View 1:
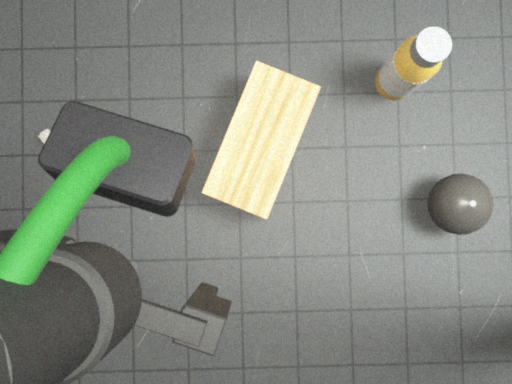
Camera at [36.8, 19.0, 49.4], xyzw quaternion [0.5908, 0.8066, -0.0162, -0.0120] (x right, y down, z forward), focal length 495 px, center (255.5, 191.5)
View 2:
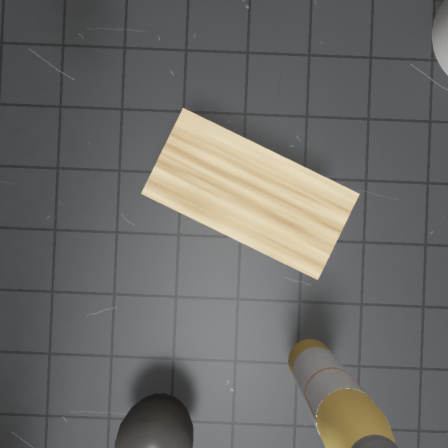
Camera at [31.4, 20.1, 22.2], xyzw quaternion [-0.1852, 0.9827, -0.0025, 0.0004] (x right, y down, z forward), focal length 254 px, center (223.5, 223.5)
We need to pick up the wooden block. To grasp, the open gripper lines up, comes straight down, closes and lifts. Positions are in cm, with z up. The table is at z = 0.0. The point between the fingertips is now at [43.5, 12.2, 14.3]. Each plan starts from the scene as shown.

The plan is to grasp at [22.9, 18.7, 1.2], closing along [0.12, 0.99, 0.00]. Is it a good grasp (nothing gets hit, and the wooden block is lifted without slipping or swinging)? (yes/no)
no

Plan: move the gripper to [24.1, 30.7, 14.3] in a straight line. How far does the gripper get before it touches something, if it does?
All the way

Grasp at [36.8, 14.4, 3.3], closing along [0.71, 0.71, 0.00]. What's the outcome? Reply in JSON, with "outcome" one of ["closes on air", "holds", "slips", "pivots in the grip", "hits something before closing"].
{"outcome": "slips"}

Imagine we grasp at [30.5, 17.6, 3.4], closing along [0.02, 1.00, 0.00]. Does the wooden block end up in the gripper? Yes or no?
Yes

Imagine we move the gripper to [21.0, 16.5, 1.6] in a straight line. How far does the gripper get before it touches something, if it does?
About 17.6 cm

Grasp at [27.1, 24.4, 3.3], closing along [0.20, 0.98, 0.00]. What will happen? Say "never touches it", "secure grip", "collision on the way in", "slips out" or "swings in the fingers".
collision on the way in

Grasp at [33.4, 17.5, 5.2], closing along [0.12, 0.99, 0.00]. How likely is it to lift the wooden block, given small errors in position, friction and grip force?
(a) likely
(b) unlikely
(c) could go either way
a

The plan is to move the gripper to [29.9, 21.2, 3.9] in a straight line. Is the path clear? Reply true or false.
false

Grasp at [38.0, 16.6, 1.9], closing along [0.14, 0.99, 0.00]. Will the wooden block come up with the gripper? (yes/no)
no

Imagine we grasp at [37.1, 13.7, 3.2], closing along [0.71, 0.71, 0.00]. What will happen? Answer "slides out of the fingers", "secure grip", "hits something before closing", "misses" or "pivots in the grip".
slides out of the fingers

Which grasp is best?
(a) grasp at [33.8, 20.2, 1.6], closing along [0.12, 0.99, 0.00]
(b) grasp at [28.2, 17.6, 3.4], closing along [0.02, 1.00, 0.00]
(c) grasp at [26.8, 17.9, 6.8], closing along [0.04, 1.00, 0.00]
(b)

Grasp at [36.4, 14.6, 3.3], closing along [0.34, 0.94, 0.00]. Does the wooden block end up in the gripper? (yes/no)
no
